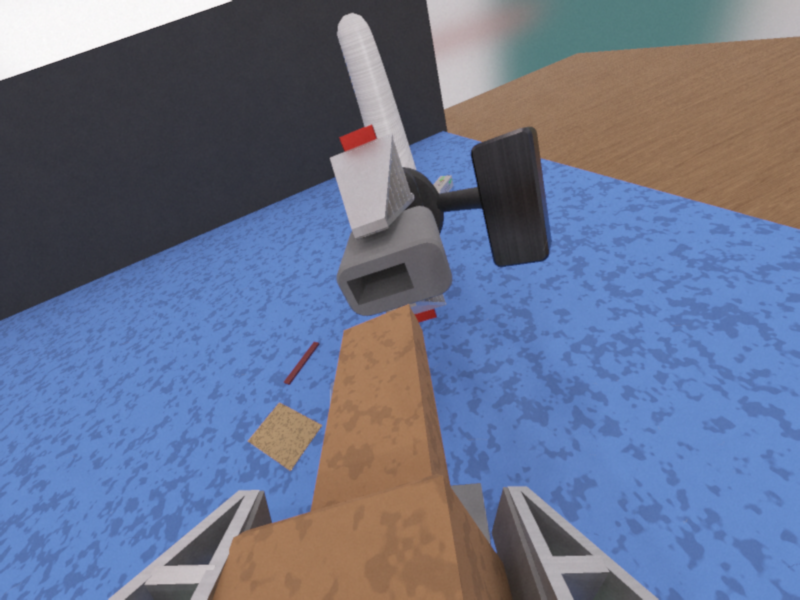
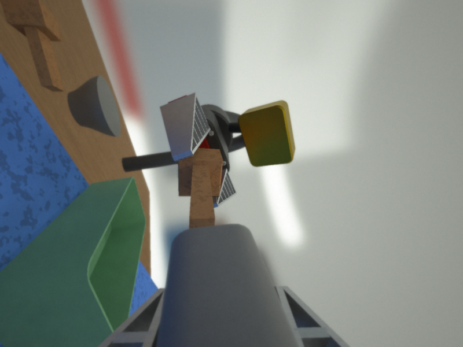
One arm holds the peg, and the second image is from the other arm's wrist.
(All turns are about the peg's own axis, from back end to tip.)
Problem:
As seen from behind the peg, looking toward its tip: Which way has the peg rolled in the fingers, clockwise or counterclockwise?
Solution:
counterclockwise

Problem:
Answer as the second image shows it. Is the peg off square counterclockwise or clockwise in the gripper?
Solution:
clockwise

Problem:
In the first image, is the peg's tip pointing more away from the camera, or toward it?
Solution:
away

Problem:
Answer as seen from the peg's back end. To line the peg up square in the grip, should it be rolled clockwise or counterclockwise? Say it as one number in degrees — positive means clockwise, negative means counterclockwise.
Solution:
+26
